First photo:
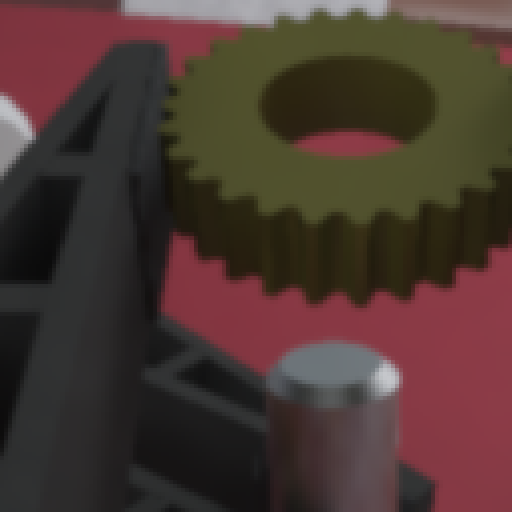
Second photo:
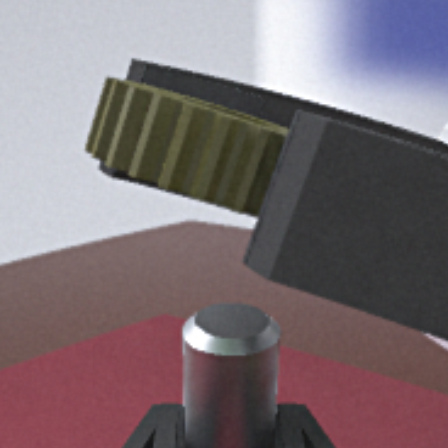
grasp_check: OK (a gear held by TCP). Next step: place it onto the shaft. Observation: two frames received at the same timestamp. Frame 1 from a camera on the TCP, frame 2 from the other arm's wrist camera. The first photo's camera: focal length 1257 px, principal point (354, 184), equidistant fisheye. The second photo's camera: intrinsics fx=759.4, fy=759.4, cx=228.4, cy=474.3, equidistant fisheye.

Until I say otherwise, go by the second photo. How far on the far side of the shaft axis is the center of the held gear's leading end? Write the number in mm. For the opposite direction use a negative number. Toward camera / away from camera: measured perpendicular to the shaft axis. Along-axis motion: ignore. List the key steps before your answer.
The second photo: leading end at (220, 186), shaft at (232, 319)
The first photo: leading end at (348, 181), shaft at (331, 363)
Let g be the gap along the axis, d the offset away from the second photo's camera, and s the offset to the right in the second photo
s ≈ -1.5 mm
In the second photo it looks 14.6 mm out along the axis: 0.87 g + 0.49 d = 14.6
In the first photo it looks 1.6 mm across the axis (right is positive): 0.85 d - 0.53 s = 1.6
Solving: g = 16.2 mm, d = 0.9 mm
Answer: 0.9
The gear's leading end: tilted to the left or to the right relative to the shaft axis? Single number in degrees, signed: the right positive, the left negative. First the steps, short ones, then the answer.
Leading end at (220, 186)
10 mm back along its center line: (250, 99)
If it were straight, that would be at (221, 96)
The difference has a component of 29.1 px to the right
At about 9.67 px/mm, that's 29.1 / 9.67 = 3.0 mm
Its back end leans asin(3.0 / 10) = 17° that way, so its leading end points to the left
Answer: -17
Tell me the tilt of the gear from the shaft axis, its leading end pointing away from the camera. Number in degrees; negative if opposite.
-12
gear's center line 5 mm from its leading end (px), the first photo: (348, 133)
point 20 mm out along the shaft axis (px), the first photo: (328, 140)
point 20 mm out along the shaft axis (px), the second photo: (235, 155)
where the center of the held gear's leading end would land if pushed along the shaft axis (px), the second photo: (218, 315)
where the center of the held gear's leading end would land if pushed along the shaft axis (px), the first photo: (350, 359)
